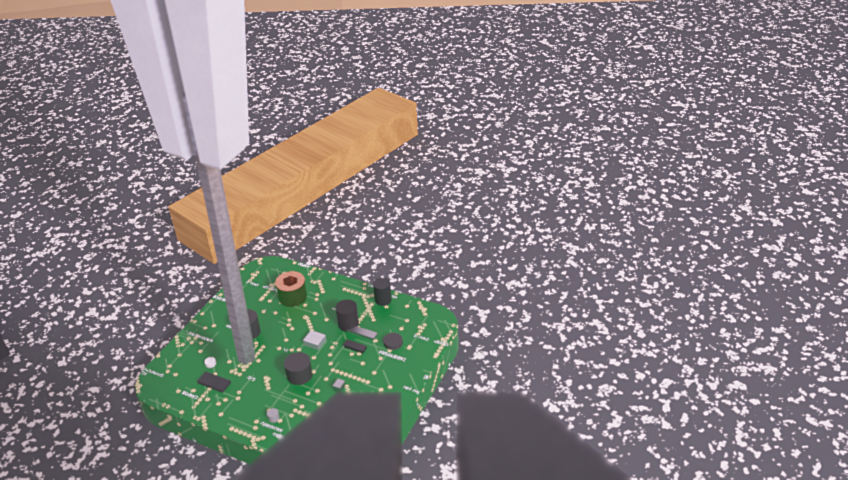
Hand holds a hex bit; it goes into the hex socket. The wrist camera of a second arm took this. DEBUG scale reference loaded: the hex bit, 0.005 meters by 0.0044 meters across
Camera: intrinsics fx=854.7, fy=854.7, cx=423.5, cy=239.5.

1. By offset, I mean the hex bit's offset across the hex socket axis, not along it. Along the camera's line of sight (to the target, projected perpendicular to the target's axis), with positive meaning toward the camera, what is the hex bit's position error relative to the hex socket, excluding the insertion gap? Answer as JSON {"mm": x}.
{"mm": 41.0}
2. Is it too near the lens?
Yes
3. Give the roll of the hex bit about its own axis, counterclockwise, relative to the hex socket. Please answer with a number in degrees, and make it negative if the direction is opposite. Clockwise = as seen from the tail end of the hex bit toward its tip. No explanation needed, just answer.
0
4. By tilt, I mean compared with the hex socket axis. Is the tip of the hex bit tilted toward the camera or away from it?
away
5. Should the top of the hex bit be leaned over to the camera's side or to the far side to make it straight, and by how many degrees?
To the far side, 2 degrees.
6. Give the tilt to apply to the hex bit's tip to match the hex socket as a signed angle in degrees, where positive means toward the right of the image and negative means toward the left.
+2°
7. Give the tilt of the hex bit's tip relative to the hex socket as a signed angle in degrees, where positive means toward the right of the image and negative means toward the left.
-2°
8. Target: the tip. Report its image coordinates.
[247, 358]
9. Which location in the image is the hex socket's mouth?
[289, 281]
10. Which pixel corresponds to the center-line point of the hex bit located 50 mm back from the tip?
[218, 213]
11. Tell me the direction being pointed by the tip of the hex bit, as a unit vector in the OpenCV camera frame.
[0.00, 0.77, 0.64]
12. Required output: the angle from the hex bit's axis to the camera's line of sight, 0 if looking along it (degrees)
44°
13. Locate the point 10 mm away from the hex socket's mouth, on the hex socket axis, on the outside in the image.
[285, 257]
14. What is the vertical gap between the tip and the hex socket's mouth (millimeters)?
11.1 mm
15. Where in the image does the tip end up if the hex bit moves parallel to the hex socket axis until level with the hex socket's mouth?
[253, 385]
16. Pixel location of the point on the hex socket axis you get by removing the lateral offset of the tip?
[285, 254]
